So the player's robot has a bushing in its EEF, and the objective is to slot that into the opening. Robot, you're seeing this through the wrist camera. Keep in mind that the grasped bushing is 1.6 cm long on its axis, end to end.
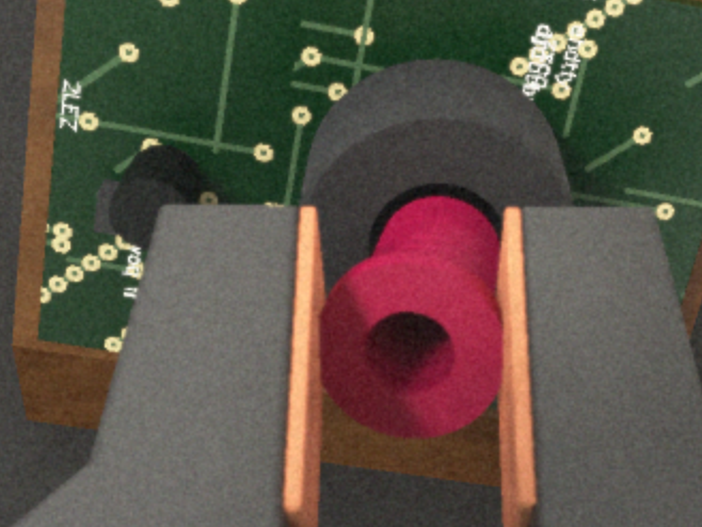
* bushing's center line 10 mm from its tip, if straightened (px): (443, 321)

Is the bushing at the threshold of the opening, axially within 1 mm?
yes
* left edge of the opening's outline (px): (368, 250)
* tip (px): (440, 253)
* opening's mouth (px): (438, 247)
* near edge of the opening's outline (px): (435, 183)
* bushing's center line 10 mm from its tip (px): (422, 310)
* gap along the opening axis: 0.8 mm

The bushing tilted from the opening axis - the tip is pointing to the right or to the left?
right

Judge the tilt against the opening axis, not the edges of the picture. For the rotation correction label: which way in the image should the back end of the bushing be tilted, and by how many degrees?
Right, 7°

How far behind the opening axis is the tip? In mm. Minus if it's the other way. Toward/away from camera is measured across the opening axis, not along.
+0.1
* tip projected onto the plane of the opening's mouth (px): (440, 248)

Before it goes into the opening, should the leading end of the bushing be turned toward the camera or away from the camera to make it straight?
toward

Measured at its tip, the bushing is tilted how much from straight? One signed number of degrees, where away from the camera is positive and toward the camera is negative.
+4°
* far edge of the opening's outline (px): (440, 308)
